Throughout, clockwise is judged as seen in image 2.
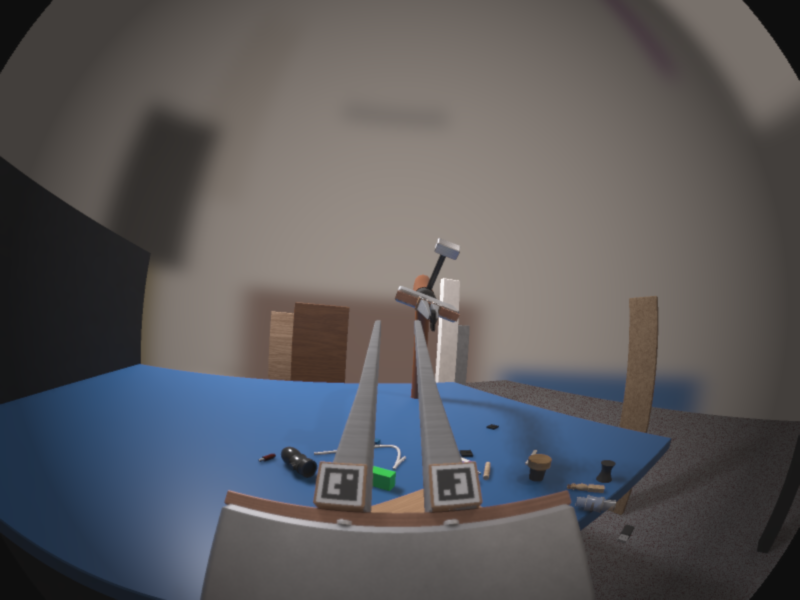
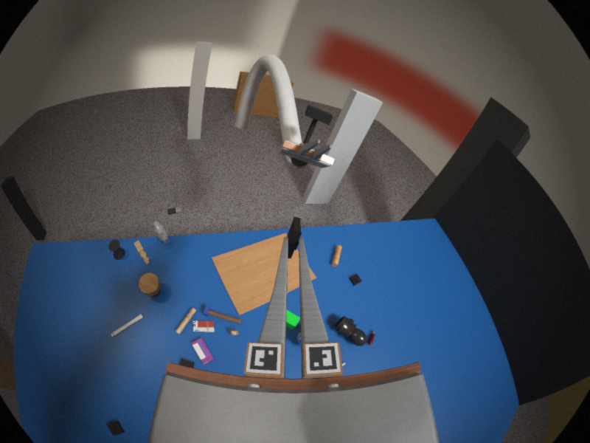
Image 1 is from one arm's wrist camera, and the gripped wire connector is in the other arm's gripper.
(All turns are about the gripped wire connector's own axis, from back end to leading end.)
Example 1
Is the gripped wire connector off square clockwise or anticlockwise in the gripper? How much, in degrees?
clockwise, 17°
